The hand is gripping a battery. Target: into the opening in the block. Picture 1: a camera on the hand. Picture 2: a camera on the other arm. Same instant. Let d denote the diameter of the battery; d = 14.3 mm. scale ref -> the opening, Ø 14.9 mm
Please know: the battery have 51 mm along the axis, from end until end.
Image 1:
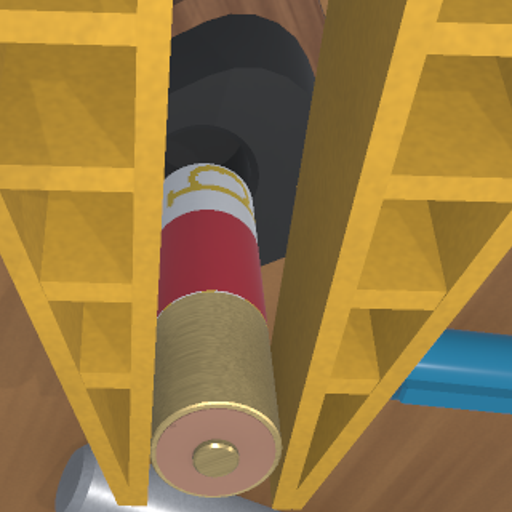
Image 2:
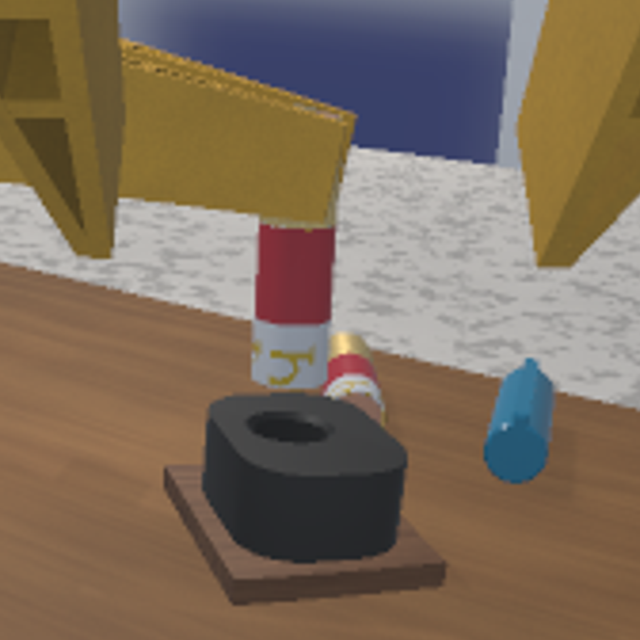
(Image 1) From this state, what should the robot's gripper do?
Tilt the battery's rear end 2° away from the camera, pivoting on its tip. Move the battery 1.1 mm away from the camera. Then guide it straight in.
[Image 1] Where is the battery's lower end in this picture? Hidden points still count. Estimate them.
(202,209)
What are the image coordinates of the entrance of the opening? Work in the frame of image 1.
(200,179)
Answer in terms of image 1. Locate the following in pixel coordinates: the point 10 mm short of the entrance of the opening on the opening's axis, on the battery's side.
(202,217)
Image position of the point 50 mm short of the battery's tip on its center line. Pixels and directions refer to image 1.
(215,454)
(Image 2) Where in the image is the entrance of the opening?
(290,426)
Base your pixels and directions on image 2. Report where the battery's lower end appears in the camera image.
(289,379)
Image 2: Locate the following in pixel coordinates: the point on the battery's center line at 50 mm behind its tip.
(303,113)
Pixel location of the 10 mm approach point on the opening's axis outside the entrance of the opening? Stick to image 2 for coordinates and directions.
(295,376)
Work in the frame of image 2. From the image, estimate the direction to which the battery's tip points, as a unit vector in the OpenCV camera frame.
[-0.04, 0.98, 0.21]
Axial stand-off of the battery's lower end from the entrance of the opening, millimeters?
9.4 mm
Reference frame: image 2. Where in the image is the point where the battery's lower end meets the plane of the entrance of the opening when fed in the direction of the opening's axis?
(284,425)
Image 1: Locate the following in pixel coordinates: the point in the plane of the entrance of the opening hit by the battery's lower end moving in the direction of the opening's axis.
(200,173)
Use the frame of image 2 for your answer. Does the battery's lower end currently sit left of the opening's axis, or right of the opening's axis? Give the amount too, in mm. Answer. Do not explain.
left, 1.1 mm
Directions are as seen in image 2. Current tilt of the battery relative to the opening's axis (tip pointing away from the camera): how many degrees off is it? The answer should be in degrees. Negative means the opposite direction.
0
